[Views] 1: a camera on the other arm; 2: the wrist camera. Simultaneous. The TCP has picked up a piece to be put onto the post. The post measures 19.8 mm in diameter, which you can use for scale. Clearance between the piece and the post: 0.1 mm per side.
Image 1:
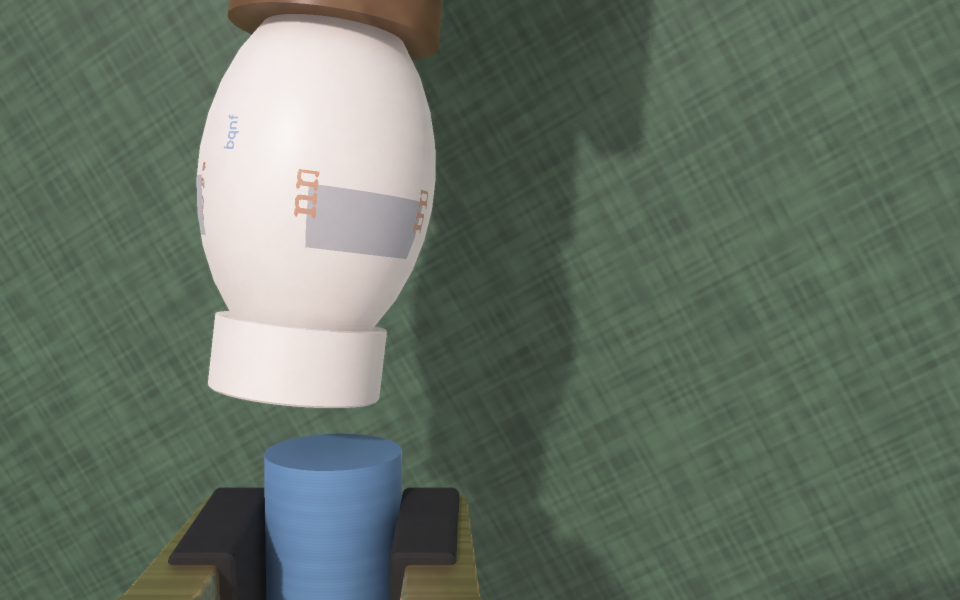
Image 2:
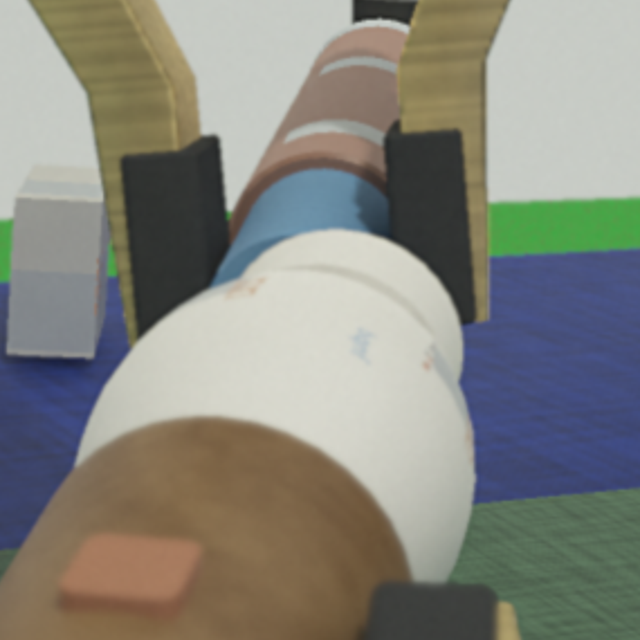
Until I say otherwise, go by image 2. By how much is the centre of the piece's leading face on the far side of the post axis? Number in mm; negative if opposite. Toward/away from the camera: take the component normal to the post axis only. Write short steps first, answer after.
Image 2: leading end at (342, 344), post at (296, 327)
Image 1: leading end at (294, 392), post at (333, 450)
Let g be the gap along the axis, d the offset away from image 2's camera, and s the offset to the right in image 2
s ≈ 5.0 mm
In image 2 it looks 0.2 mm out along the axis: 0.3 g + 0.95 d - 0.04 s = 0.2
In image 1 it looks 8.6 mm out along the axis: 0.96 g + 0.23 d + 0.14 s = 8.6
Solving: g = 8.8 mm, d = -2.4 mm
Final answer: -2.4

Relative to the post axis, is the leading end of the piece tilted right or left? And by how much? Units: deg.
4° right

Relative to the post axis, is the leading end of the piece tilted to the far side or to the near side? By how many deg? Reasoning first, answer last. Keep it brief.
If it were straight, the piece would be seen about 18° from end-on
It's seen about 24° from end-on
Its back end leans 24 - 18 = 6° to the far side, so its leading end points to the near side
Final answer: 6° to the near side

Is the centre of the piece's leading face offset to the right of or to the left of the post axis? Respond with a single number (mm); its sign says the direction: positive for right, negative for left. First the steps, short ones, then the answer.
Leading end at (342, 344), post at (296, 327)
Gap along the axis ≈ 8.7 mm
Pushed straight on, it lands at (349, 319)
Its miss has a component of 47.8 px right
Scale that way ≈ 9.62 px/mm
Offset = 47.8 / 9.62 = 5.0 mm
Final answer: 5.0

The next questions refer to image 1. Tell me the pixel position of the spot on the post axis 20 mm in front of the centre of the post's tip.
(333, 314)

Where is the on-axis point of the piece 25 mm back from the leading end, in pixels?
(314, 219)

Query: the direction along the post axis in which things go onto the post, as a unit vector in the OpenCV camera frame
[-0.01, 0.99, 0.11]

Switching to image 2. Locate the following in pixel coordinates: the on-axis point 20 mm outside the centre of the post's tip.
(275, 388)

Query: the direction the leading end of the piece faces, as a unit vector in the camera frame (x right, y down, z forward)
[0.12, -0.28, 0.95]

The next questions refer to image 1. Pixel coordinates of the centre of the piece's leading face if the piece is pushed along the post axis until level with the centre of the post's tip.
(295, 451)

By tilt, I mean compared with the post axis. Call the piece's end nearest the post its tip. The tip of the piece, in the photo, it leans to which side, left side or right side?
left

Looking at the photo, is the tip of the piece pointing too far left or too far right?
It's pointing too far left.
